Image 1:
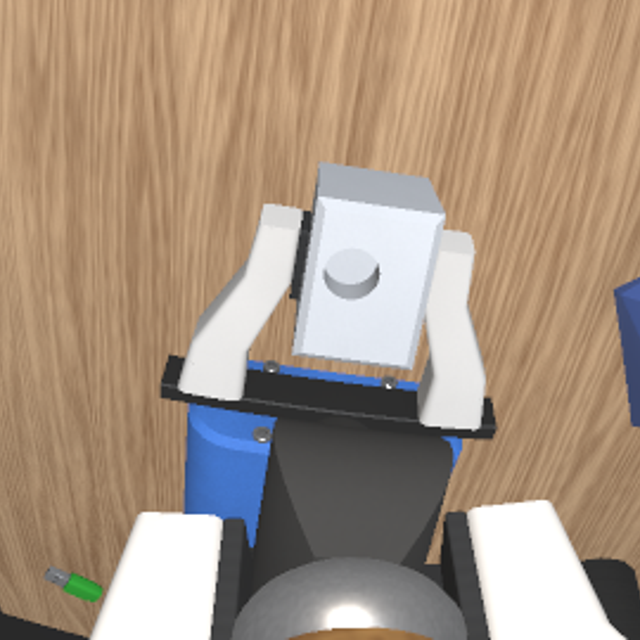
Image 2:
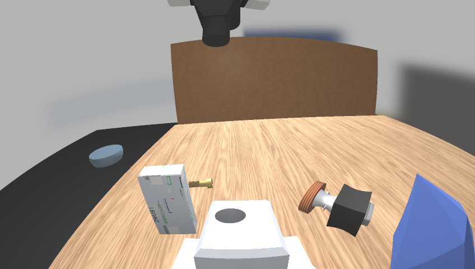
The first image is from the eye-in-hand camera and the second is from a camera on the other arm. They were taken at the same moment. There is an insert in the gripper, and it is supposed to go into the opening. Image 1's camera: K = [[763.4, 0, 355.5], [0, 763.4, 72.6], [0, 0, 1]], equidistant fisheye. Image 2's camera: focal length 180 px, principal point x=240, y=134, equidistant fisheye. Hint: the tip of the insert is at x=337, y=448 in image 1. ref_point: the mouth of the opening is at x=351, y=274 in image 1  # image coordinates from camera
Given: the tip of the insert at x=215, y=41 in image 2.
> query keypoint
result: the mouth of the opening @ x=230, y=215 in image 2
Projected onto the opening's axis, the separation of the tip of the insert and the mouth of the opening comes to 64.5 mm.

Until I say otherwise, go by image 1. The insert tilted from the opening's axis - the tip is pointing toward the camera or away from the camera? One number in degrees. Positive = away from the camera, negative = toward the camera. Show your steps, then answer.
If it were straight, the insert would be seen about 36° from end-on
It's seen about 32° from end-on
Its tail end leans 36 - 32 = 4° toward the camera, so its tip points away from the camera
So: +4

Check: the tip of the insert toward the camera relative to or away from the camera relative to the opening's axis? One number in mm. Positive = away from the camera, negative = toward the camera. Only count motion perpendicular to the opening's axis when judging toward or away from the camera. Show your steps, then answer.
Image 1: tip at x=337, y=448, opening at x=351, y=274
Image 2: tip at x=215, y=41, opening at x=230, y=215
Let g be the gap along the axis, d the offset away from image 1's camera, and s the offset to the right in image 1
s ≈ -3.7 mm
In image 1 it looks 22.8 mm out along the axis: 0.39 g + 0.92 d + 0.03 s = 22.8
In image 2 it looks 56.9 mm out along the axis: 0.87 g - 0.49 d + 0.07 s = 56.9
Solving: g = 64.4 mm, d = -2.4 mm
So: -2.4
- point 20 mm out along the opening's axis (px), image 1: x=355, y=316
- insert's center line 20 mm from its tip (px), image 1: x=342, y=543
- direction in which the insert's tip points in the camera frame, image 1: [-0.05, -0.07, 1.00]
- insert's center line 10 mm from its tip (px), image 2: x=216, y=19
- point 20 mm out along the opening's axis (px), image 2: x=228, y=164
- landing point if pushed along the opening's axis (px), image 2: x=219, y=213
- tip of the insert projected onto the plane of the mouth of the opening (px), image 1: x=333, y=265

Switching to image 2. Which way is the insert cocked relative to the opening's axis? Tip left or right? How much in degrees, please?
1° left
